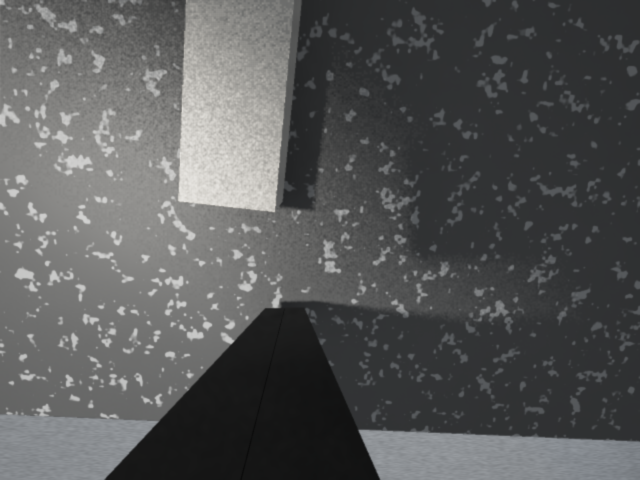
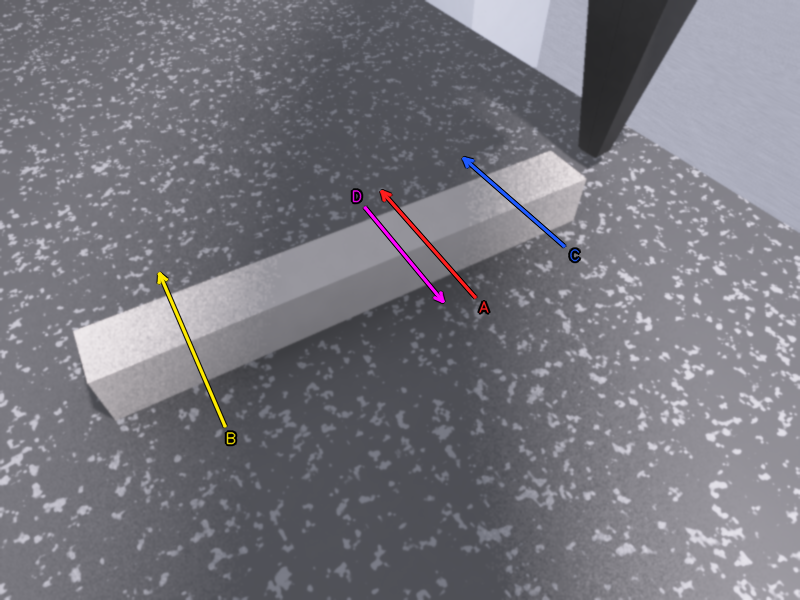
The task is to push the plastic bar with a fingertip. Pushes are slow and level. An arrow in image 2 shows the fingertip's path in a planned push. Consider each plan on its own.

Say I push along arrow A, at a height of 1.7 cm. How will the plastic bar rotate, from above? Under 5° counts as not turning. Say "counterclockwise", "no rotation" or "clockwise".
counterclockwise

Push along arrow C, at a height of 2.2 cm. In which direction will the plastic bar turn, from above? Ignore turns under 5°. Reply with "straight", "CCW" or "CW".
CCW
